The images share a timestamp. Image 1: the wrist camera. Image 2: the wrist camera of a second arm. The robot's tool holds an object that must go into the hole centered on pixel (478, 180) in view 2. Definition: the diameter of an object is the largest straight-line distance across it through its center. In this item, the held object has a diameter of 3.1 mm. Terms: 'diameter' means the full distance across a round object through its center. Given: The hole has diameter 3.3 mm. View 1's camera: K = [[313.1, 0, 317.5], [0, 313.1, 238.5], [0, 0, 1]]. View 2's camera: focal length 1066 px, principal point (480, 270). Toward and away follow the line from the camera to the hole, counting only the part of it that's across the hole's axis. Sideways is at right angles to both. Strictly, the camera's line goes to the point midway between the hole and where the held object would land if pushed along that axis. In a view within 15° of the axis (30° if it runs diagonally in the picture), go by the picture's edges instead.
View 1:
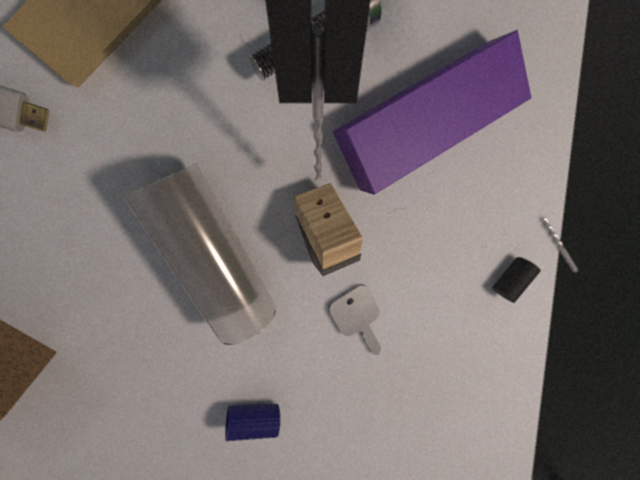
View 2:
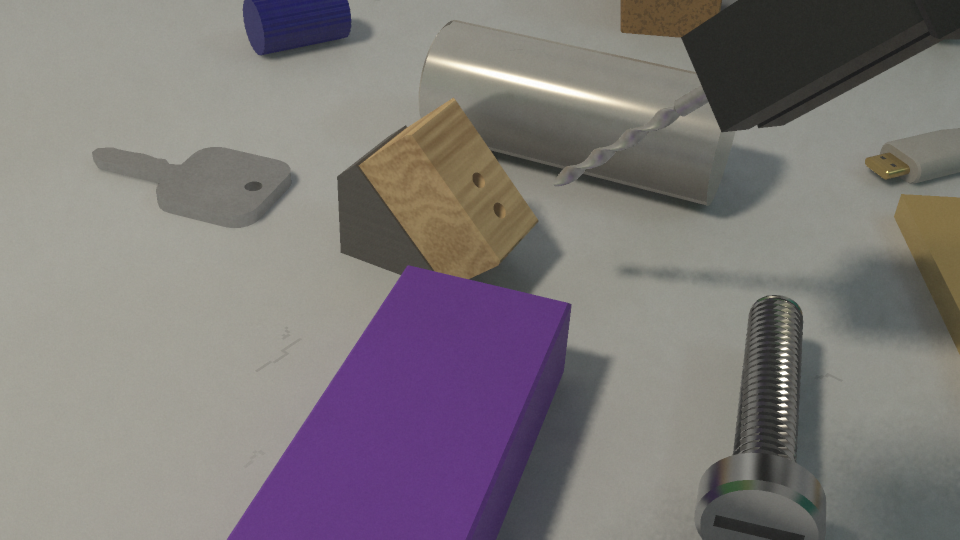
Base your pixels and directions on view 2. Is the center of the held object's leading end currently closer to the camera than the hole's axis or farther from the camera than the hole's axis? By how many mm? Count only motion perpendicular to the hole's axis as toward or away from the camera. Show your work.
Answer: View 2: leading end at (557, 181), hole at (478, 180)
View 1: leading end at (317, 178), hole at (326, 215)
Let g be the gap along the axis, d the offset away from view 2's camera, and s the offset downward in view 2
s ≈ 7.3 mm
In view 2 it looks 12.8 mm out along the axis: 0.76 g + 0.65 d - 0.01 s = 12.8
In view 1 it looks -3.2 mm across the axis (right is positive): -0.97 d - 0.24 s = -3.2
Solving: g = 15.7 mm, d = 1.5 mm
Final answer: farther, 1.5 mm
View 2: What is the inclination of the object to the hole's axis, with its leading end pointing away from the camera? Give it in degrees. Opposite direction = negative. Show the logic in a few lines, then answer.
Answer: If it were straight, the object would be seen about 53° from end-on
It's seen about 53° from end-on
Its back end leans 53 - 53 = 0°
Final answer: 0
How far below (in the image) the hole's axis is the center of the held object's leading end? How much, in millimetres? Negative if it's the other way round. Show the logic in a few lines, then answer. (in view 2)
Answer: Leading end at (557, 181), hole at (478, 180)
Gap along the axis ≈ 15.6 mm
Pushed straight in, it lands at (500, 210)
Its miss has a component of 37.0 px down in the image
Scale that way ≈ 5.09 px/mm
Offset = 37.0 / 5.09 = 7.3 mm
Final answer: 7.3
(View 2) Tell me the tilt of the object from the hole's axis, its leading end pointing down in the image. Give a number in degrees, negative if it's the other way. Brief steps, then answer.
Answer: Leading end at (557, 181)
30 mm back along its center line: (679, 108)
If it were straight, that would be at (685, 115)
The difference has a component of 9.0 px up in the image
At about 5.94 px/mm, that's 9.0 / 5.94 = 1.5 mm
Its back end leans asin(1.5 / 30) = 3° that way, so its leading end points down in the image
Final answer: 3
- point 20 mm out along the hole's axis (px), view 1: (326, 185)
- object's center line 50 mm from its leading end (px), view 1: (317, 50)
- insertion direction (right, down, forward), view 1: [0.03, 0.47, 0.88]
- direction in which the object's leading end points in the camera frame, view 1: [0.00, 0.43, 0.90]
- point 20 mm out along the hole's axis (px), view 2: (551, 140)
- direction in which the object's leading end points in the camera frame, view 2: [-0.64, 0.35, 0.69]
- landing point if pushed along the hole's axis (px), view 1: (318, 201)
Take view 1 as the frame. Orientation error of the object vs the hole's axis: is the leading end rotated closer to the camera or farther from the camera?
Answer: farther
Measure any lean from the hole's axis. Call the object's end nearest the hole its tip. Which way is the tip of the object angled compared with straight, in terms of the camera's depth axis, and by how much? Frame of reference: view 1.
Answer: Away from the camera, 3°
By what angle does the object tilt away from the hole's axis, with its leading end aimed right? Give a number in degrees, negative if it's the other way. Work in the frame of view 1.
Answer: -1
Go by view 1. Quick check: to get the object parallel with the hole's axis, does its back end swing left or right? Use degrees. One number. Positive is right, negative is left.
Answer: -1
